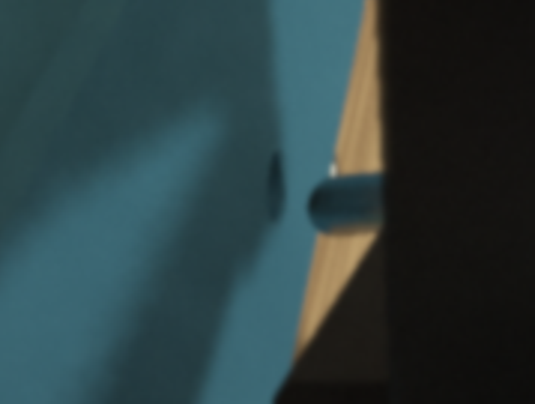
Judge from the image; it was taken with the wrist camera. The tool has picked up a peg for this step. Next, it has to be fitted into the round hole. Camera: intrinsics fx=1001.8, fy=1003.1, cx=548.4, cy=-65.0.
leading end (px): (308, 208)
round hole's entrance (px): (277, 187)
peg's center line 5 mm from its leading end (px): (351, 204)
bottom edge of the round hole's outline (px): (276, 223)
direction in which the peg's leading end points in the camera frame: [-1.00, 0.09, -0.04]
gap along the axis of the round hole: 0.33 cm
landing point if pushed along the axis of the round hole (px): (279, 209)
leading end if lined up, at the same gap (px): (306, 186)
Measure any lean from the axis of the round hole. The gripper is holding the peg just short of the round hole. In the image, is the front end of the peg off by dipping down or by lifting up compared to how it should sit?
down
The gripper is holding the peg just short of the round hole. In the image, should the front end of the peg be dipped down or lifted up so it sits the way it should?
up
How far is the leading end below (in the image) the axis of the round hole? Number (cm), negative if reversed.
0.25
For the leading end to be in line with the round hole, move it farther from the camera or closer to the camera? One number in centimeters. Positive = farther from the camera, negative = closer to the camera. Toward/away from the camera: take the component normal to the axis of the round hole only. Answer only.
-0.12
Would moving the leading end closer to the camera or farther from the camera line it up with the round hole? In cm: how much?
closer, 0.12 cm
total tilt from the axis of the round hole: 4°
